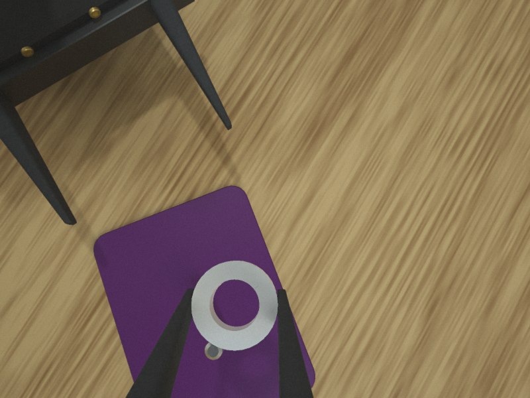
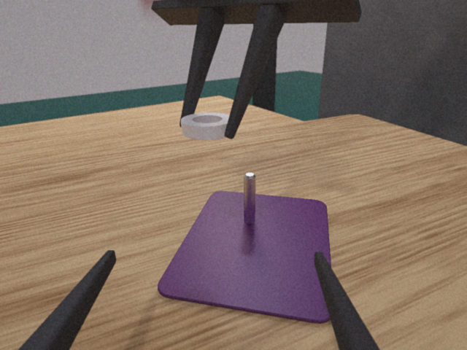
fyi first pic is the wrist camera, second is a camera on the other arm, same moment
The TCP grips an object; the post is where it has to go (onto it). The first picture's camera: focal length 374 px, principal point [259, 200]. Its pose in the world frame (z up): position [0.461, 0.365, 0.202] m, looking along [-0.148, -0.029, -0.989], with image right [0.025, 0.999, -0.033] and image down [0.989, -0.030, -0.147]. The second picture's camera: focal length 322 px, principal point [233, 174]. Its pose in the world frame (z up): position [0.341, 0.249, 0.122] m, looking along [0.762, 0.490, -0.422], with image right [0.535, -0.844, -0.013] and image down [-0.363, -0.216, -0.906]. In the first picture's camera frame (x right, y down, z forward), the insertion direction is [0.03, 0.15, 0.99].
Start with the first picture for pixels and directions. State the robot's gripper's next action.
Move the object 13 mm to the left and 24 mm toward the bottom of the picture. Then slide it straight on.
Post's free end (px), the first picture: [212, 351]
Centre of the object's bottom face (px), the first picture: [236, 302]
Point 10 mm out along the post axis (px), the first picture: [209, 357]
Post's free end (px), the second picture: [249, 174]
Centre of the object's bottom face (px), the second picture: [207, 132]
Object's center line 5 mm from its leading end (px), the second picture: [207, 123]
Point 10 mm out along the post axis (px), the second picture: [250, 159]
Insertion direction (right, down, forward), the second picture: [0.01, 0.91, 0.42]
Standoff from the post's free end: 32 mm
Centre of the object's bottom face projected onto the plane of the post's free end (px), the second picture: [210, 183]
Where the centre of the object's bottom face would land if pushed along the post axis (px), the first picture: [243, 293]
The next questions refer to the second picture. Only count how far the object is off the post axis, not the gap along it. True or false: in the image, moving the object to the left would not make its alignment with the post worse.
False
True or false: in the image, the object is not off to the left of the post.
False
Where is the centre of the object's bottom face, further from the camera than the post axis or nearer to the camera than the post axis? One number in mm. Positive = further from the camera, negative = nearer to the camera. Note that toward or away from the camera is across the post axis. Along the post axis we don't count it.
-12
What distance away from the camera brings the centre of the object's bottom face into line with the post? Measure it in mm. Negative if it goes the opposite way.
12
